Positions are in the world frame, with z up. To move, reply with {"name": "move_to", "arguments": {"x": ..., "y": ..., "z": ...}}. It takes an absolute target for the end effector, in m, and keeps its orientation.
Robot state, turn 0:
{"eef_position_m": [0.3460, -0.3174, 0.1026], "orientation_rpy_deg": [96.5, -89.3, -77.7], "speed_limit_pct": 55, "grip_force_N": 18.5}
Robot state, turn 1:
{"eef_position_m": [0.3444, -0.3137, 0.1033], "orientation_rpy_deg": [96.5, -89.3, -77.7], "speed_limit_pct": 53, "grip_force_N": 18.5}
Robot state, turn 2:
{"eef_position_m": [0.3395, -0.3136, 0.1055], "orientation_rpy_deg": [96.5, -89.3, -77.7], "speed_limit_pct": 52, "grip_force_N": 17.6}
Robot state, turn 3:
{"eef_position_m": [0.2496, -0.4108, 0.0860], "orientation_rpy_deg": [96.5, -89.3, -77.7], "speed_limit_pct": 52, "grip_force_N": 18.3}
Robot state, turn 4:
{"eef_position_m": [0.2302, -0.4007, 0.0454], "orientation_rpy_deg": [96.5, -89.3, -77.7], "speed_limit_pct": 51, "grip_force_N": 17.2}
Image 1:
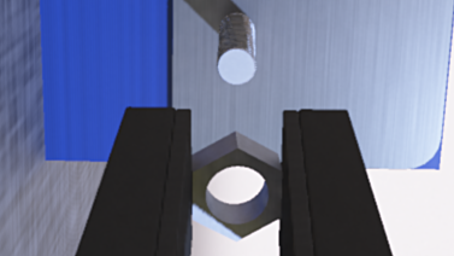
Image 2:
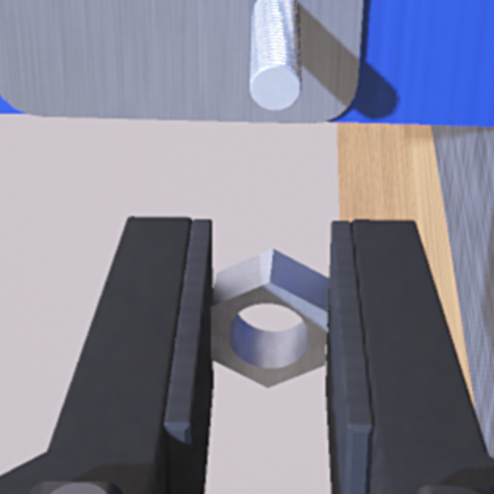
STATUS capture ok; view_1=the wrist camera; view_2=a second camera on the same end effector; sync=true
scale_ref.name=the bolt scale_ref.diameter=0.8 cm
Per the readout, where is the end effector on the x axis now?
0.2302
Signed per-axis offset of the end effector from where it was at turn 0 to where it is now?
[-0.1158, -0.0833, -0.0572]
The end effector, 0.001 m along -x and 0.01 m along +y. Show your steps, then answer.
Now at [0.2302, -0.4007, 0.0454]
Move by [-0.0010, 0.0100, 0.0000]
x: 0.2302 - 0.0010 = 0.2292
y: -0.4007 + 0.0100 = -0.3907
z: 0.0454 + 0.0000 = 0.0454
Answer: {"name": "move_to", "arguments": {"x": 0.2292, "y": -0.3907, "z": 0.0454}}
